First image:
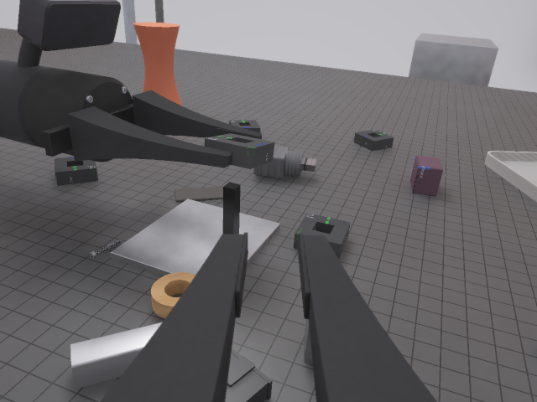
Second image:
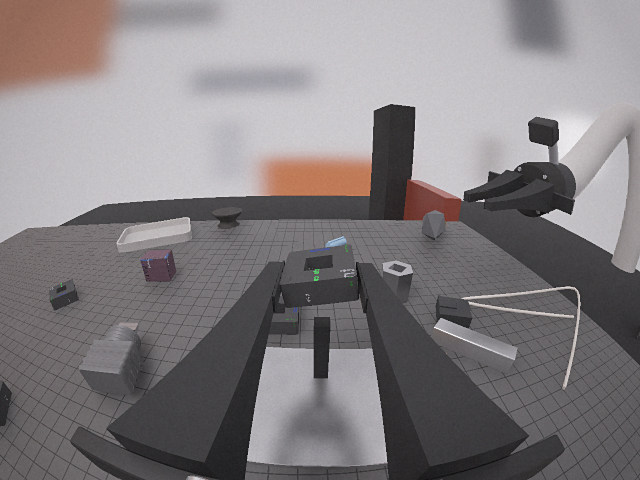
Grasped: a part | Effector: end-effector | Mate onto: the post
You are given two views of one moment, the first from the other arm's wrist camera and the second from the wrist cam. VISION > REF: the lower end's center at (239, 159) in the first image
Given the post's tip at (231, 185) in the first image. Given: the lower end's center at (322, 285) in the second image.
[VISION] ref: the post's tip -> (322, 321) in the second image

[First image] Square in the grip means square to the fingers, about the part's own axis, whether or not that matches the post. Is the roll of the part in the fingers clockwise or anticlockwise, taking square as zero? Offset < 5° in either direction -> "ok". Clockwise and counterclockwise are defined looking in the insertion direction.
ok

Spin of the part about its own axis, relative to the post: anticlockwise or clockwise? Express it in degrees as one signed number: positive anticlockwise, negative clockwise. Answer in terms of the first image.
-1

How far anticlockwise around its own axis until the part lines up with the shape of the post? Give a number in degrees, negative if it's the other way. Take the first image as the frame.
1

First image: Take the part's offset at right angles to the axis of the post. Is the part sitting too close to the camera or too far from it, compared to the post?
Too close

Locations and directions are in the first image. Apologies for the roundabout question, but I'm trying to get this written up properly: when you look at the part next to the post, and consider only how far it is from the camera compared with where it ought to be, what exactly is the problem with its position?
It's too close to the camera

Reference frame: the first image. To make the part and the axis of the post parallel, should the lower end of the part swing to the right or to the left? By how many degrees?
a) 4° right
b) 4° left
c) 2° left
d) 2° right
a

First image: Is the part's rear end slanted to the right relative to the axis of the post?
yes

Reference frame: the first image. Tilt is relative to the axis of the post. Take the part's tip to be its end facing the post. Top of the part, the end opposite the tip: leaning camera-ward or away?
Away

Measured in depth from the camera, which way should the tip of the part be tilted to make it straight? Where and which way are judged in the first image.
Away from the camera
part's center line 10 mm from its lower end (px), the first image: (240, 144)
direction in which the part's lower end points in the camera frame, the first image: [-0.12, 0.95, 0.30]
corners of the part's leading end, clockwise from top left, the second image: (293, 272), (353, 265), (359, 300), (284, 308)
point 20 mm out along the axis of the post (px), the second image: (322, 290)
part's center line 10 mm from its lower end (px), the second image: (319, 267)
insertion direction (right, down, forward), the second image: [-0.01, 0.93, 0.37]
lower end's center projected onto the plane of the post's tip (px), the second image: (322, 316)
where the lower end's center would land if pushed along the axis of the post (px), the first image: (238, 187)

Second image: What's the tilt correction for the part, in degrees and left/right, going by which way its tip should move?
10° left

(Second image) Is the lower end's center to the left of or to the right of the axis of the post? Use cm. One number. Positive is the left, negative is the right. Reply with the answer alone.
0.01
